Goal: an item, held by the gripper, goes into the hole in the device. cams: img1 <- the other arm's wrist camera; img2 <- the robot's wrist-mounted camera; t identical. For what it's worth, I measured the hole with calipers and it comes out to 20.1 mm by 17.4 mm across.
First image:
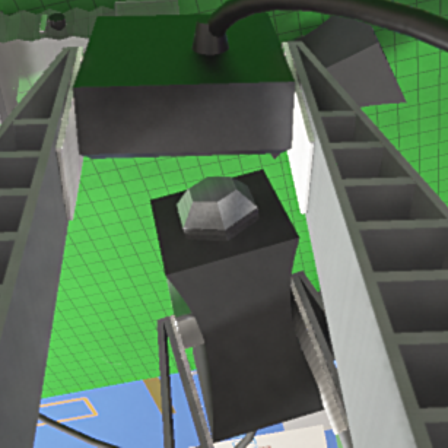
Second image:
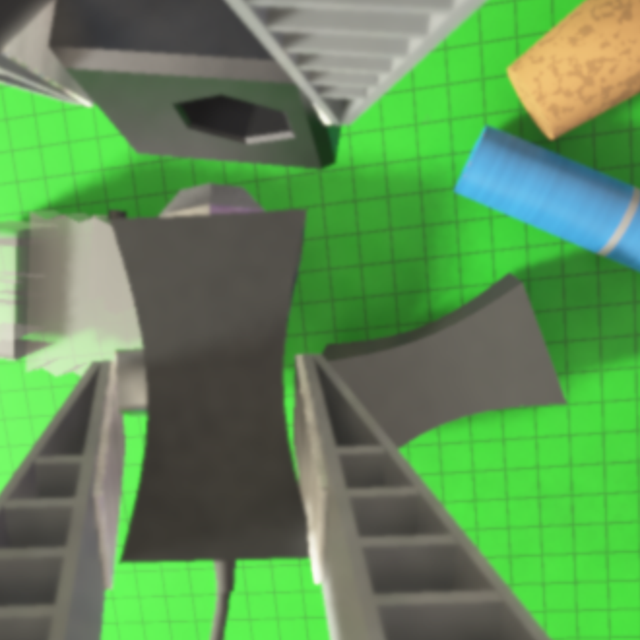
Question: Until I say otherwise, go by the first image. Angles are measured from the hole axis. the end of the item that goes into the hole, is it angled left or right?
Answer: left
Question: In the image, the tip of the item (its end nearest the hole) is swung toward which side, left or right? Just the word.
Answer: left
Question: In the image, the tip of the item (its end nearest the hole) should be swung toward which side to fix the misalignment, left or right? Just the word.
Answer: right
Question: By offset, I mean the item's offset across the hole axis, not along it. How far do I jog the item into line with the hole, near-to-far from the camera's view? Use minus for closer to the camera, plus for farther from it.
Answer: +5.9 mm
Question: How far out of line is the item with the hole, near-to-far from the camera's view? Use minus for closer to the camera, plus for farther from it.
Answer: -5.9 mm
